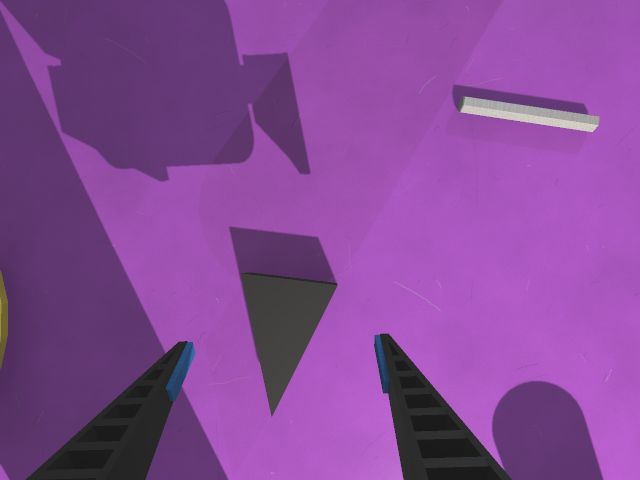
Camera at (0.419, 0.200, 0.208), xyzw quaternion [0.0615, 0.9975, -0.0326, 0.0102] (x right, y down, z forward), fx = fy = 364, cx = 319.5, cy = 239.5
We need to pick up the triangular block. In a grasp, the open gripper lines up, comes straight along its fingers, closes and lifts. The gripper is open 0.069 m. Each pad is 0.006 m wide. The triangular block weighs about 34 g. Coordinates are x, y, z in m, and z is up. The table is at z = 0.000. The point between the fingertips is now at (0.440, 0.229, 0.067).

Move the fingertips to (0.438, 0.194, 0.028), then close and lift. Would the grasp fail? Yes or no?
Yes

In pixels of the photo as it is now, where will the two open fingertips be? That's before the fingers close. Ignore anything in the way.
(220, 258) and (359, 252)

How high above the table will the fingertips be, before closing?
0.028 m

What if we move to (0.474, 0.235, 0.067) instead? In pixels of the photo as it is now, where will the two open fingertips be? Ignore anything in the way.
(107, 374) and (285, 367)

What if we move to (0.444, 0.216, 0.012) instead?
(221, 299) and (349, 294)

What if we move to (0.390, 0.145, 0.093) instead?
(289, 86) and (503, 75)

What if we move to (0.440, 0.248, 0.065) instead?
(201, 394) and (379, 388)

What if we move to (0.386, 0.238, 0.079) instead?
(336, 363) and (537, 356)

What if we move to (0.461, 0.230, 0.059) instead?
(150, 352) and (319, 346)
